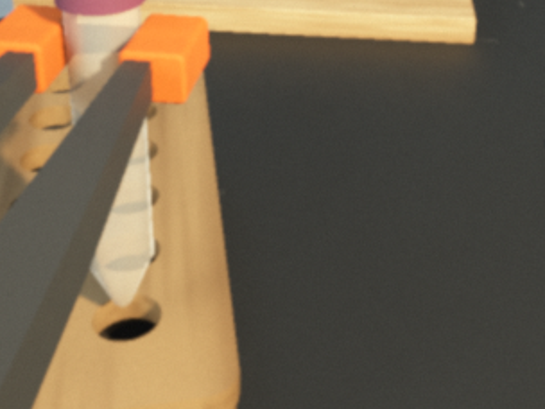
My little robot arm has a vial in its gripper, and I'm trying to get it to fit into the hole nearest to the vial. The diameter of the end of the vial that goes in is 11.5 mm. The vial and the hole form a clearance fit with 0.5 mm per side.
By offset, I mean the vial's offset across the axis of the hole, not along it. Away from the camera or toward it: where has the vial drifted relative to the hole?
Toward it

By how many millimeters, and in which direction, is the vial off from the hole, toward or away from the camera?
1 mm toward the camera

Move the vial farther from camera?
Yes
